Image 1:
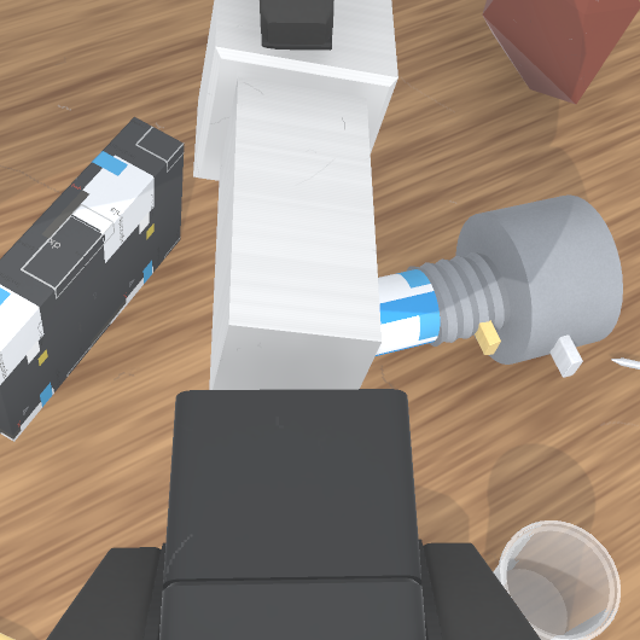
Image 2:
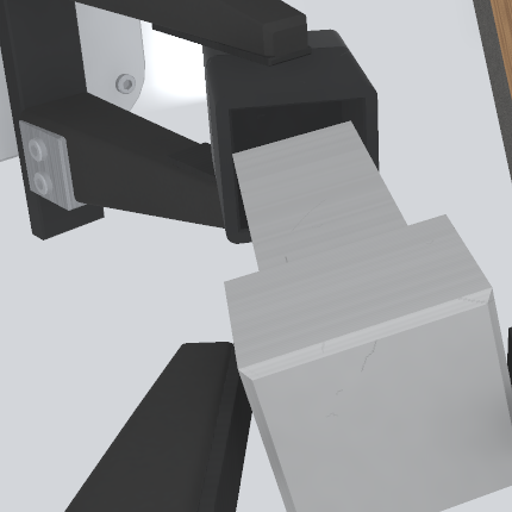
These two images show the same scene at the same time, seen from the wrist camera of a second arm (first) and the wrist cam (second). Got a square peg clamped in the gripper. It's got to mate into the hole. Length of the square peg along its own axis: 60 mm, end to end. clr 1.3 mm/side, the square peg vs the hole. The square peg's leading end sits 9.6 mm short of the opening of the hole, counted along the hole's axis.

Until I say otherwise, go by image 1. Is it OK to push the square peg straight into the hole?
Not yet. Twist the square peg 11° clockwise, as seen from its tail end. Then guide it straight in.
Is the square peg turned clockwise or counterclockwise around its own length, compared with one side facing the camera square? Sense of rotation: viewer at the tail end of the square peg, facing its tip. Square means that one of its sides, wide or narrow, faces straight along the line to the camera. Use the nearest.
Counterclockwise
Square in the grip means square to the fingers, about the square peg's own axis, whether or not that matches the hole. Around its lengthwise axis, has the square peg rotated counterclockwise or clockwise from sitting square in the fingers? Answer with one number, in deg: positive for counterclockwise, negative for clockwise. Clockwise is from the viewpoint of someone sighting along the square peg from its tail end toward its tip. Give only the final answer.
11
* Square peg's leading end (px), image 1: x=291, y=374
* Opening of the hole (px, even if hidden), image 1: x=292, y=445
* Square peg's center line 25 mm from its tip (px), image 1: x=290, y=220
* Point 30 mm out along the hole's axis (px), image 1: x=291, y=249
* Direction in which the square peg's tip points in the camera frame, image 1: [0.03, 0.84, -0.55]
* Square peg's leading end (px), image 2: x=306, y=190
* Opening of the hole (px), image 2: x=301, y=165
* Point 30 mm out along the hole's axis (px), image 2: x=334, y=251
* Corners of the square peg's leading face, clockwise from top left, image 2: x=232, y=154, x=350, y=120, x=376, y=223, x=264, y=257
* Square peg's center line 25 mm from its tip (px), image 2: x=335, y=268
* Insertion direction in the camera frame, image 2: [-0.29, -0.38, 0.88]
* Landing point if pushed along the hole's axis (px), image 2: x=297, y=165
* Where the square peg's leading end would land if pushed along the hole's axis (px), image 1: x=291, y=443
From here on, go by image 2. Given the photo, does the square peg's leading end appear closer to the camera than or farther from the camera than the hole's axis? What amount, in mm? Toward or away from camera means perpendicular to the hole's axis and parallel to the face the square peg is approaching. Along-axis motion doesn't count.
0.2 mm closer
